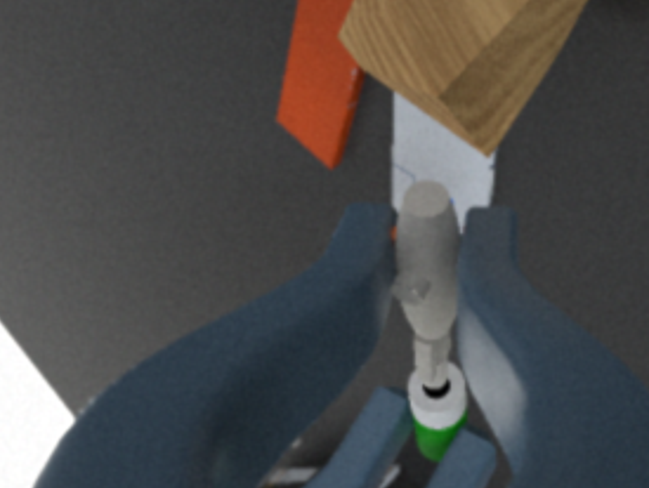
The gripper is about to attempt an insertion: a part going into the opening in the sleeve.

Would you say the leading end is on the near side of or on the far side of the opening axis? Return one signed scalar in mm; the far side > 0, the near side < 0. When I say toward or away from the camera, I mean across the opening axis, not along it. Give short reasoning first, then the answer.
Leading end at [434, 376], opening at [436, 386]
Gap along the axis ≈ 6.2 mm
Pushed straight in, it lands at [436, 392]
Its miss has a component of 6.1 px to the near side
Scale that way ≈ 5.35 px/mm
Offset = 6.1 / 5.35 = 1.1 mm
=> -1.1
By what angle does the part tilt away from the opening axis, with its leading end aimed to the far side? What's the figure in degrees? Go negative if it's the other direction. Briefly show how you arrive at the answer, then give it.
If it were straight, the part would be seen about 26° from end-on
It's seen about 25° from end-on
Its back end leans 26 - 25 = 1° to the near side, so its leading end points to the far side
=> +1
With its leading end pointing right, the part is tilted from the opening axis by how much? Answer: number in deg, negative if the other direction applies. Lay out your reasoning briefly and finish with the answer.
Leading end at [434, 376]
50 mm back along its center line: [427, 207]
If it were straight, that would be at [413, 202]
The difference has a component of 13.0 px right
At about 7.9 px/mm, that's 13.0 / 7.9 = 1.6 mm
Its back end leans asin(1.6 / 50) = 2° that way, so its leading end points left
=> -2
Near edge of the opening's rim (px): [438, 399]
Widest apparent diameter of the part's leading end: 26 px
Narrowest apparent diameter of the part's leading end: 24 px
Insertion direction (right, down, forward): [0.01, 0.63, 0.77]
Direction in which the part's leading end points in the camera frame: [-0.03, 0.62, 0.78]
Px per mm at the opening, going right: 5.7
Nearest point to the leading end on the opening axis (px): [434, 370]
